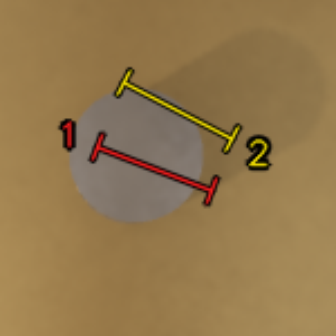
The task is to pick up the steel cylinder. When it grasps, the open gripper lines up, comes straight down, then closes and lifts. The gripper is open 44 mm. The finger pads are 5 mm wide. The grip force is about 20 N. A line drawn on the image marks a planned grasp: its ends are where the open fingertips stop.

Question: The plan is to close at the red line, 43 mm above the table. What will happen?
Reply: A finger hits the steel cylinder on the way in.
